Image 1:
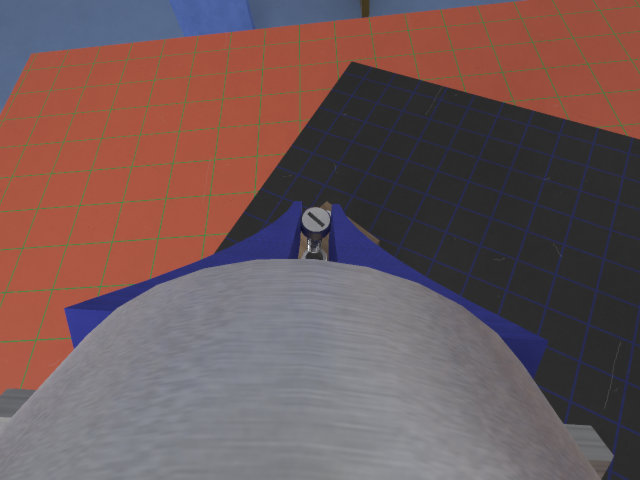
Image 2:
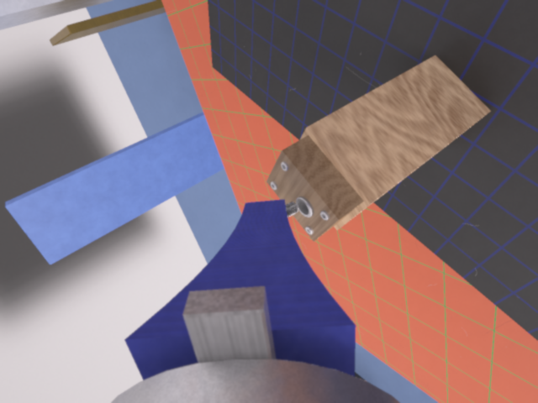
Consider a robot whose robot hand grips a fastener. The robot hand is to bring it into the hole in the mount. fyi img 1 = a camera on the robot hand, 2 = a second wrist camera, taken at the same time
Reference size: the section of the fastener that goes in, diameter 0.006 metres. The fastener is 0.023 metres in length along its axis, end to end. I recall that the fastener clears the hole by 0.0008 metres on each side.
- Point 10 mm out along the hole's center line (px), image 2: [287, 218]
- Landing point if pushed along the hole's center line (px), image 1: [314, 249]
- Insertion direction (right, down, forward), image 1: [0.09, 0.47, 0.88]
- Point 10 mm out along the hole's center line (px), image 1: [311, 247]
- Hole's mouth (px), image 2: [303, 207]
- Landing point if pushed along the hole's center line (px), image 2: [297, 205]
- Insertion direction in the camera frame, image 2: [0.76, -0.49, 0.42]
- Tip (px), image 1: [314, 247]
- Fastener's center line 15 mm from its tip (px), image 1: [315, 229]
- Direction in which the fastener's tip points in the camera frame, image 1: [-0.05, 0.46, 0.89]
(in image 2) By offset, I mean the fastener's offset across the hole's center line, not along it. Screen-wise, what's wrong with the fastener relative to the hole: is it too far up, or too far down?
It's too far up on the screen.
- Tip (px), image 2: [294, 207]
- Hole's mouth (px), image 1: [314, 258]
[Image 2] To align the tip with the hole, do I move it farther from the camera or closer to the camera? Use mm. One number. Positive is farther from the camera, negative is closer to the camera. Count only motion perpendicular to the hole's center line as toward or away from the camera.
-3.2
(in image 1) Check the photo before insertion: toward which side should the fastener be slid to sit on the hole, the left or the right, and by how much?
The left, 1.0 mm
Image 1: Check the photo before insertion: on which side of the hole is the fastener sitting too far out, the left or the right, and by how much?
The right, 1.0 mm
